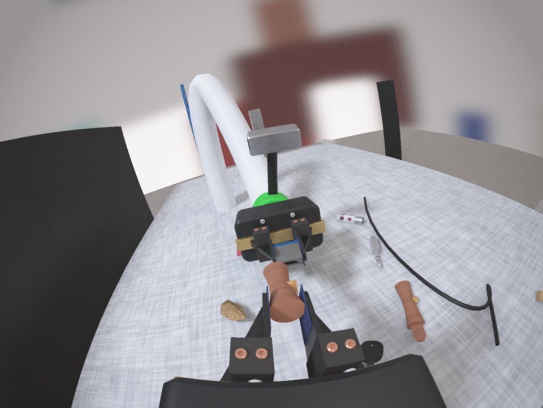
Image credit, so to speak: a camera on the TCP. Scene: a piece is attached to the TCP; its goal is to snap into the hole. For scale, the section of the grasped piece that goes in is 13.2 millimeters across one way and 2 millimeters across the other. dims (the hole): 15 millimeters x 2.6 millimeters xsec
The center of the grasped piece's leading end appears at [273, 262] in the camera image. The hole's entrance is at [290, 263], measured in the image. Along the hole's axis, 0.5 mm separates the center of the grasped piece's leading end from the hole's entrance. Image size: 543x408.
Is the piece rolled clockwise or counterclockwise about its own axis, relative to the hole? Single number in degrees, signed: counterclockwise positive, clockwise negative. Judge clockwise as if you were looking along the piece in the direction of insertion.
-4

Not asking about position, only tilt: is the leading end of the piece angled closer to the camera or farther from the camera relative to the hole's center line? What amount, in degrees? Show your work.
If it were straight, the piece would be seen about 41° from end-on
It's seen about 20° from end-on
Its rear end leans 41 - 20 = 21° closer to the camera, so its leading end points farther from the camera
Answer: 21 deg farther

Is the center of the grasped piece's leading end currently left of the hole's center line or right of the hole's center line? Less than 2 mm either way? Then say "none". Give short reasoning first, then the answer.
Leading end at [273, 262], hole at [290, 263]
Gap along the axis ≈ 0.5 mm
Pushed straight in, it lands at [273, 262]
Its miss has a component of 16.3 px left
Scale that way ≈ 1.17 px/mm
Offset = 16.3 / 1.17 = 13.9 mm
Answer: Left

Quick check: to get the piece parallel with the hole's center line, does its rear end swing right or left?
Left

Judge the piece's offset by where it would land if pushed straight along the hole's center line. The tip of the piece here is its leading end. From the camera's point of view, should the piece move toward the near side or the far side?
Toward the far side.
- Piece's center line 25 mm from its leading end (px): [276, 273]
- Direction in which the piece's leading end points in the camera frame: [-0.08, -0.07, 0.99]
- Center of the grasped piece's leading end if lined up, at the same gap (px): [290, 263]
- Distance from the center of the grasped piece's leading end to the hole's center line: 14.4 mm
